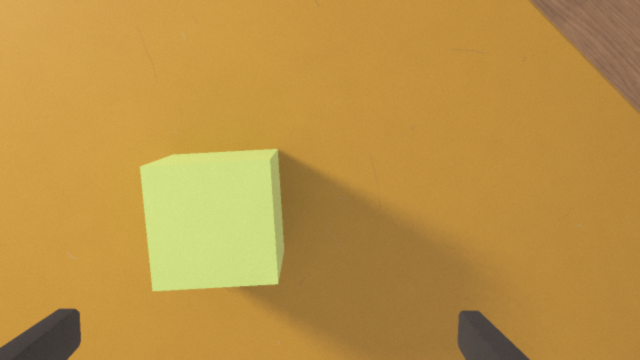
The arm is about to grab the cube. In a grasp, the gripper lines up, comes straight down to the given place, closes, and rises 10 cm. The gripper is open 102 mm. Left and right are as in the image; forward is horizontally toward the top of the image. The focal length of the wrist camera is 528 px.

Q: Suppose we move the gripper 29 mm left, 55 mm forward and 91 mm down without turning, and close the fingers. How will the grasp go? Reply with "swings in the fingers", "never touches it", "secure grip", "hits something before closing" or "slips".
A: never touches it
